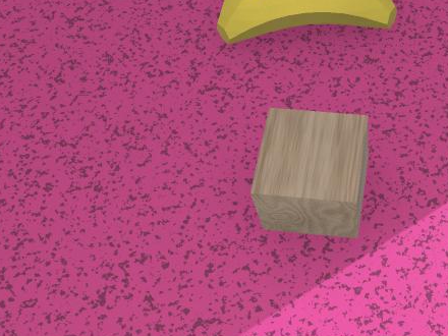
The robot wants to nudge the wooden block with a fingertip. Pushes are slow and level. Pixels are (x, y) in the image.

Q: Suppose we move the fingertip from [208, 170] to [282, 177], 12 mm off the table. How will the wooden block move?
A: It slides along with almost no turn.
